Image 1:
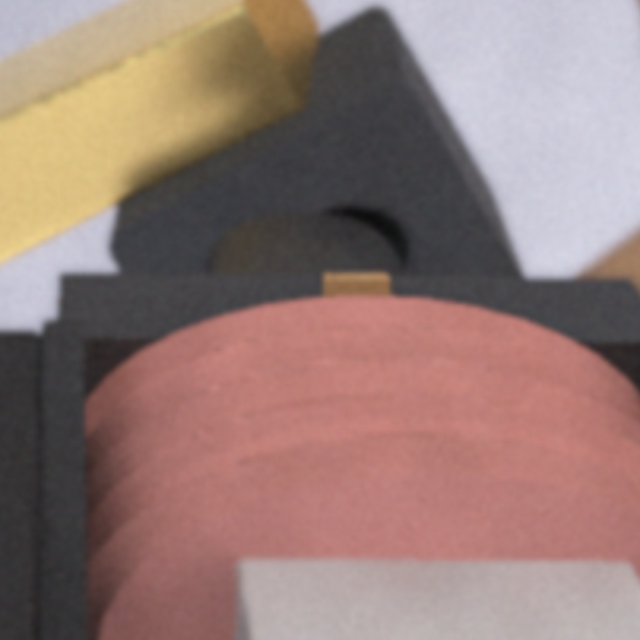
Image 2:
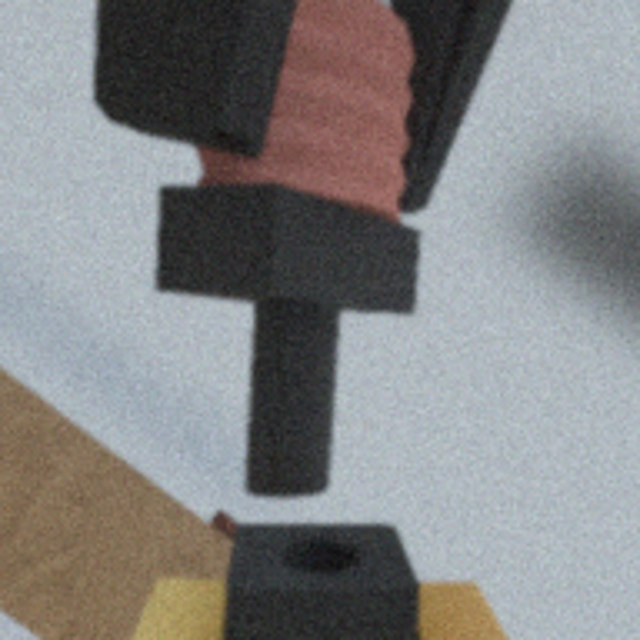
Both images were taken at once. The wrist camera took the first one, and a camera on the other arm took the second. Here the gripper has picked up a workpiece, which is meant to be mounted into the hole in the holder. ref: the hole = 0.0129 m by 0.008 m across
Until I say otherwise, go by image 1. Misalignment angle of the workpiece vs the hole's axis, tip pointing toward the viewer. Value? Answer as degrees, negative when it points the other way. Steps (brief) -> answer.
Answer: If it were straight, the workpiece would be seen about 19° from end-on
It's seen about 20° from end-on
Its tail end leans 20 - 19 = 1° away from the viewer, so its tip points toward the viewer
=> +1

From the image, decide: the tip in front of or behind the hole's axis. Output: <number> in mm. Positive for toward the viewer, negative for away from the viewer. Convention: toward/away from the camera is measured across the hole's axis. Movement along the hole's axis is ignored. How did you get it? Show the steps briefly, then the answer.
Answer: Image 1: tip at (301, 264), hole at (320, 276)
Image 2: tip at (287, 490), hole at (319, 552)
Let g be the gap along the axis, d the offset away from image 1's camera, and s the offset to the right in image 1
s ≈ -1.2 mm
In image 1 it looks -0.8 mm out along the axis: 0.33 g + 0.94 d + 0.01 s = -0.8
In image 2 it looks 6.4 mm out along the axis: 0.96 g - 0.11 d + 0.27 s = 6.4
Solving: g = 6.6 mm, d = -3.2 mm
=> +3.2

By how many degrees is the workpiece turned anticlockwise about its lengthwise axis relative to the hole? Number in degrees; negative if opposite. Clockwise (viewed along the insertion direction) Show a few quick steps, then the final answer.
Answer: Across its tip, its midline runs from (211, 264) to (391, 265)
Matched to the hole, that would run from (223, 308) to (379, 220)
So it's rolled about 31° clockwise
=> -31

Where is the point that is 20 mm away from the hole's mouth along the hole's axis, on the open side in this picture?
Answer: (331, 394)

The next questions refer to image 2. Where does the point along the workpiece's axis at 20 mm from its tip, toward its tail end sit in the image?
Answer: (299, 297)

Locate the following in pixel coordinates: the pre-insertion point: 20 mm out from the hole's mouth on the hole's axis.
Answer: (322, 363)

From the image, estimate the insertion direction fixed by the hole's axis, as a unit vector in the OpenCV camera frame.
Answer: [-0.01, 0.98, 0.20]

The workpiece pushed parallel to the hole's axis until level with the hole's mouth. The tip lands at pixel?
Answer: (287, 551)

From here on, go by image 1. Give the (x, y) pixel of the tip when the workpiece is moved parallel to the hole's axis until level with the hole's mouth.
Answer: (298, 231)

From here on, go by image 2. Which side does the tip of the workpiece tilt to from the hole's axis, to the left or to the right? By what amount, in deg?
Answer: 3° left

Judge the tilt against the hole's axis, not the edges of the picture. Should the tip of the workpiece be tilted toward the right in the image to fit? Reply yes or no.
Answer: yes
